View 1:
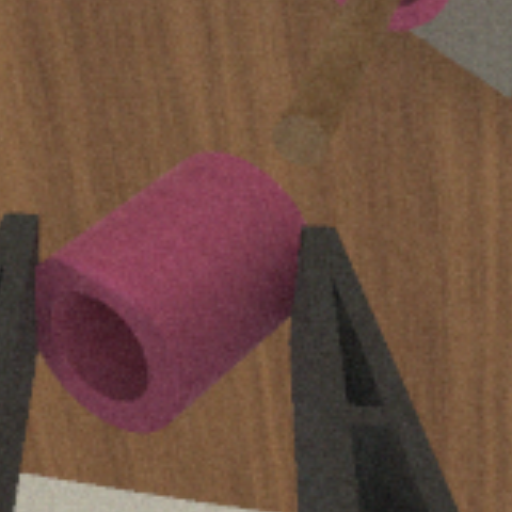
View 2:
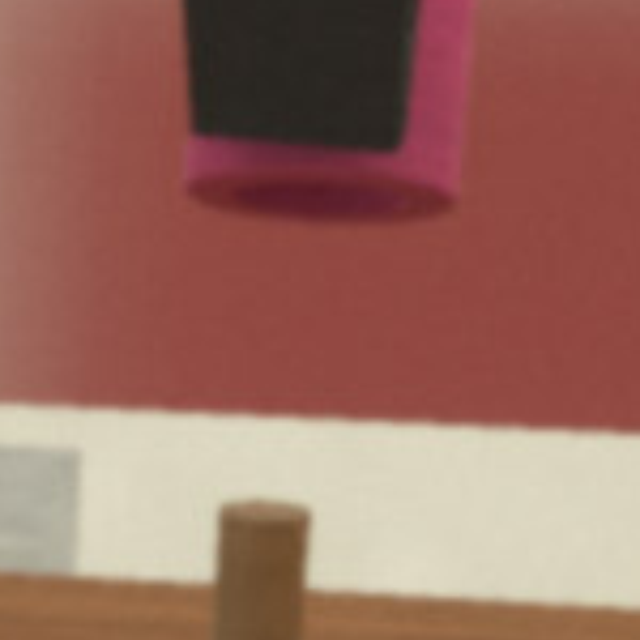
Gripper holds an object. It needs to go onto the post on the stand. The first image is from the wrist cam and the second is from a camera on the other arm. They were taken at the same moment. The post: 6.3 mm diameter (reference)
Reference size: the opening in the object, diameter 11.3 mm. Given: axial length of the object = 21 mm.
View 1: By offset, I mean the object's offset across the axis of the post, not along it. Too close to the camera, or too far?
Too close.
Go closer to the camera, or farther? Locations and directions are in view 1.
Farther.
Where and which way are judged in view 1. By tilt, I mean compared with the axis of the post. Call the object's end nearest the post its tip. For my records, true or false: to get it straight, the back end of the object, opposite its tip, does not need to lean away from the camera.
True
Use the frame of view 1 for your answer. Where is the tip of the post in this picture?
(300, 140)
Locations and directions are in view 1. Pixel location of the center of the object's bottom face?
(241, 234)
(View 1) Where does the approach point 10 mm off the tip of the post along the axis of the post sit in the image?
(274, 189)
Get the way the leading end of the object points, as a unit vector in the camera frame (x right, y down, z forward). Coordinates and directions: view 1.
[0.66, -0.43, 0.62]
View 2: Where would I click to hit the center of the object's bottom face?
(318, 198)
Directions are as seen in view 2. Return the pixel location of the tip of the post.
(265, 510)
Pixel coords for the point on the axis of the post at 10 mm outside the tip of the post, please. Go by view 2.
(274, 366)
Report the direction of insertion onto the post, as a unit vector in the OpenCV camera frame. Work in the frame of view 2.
[0.00, 0.95, 0.31]
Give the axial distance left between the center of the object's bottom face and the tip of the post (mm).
21.5
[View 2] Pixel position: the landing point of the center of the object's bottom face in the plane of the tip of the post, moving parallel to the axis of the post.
(296, 513)
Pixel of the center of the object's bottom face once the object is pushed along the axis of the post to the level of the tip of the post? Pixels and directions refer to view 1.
(301, 123)
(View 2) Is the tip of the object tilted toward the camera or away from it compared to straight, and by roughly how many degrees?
Toward the camera, 19.2°
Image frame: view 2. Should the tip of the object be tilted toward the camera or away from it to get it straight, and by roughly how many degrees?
Away from the camera, 19.2°
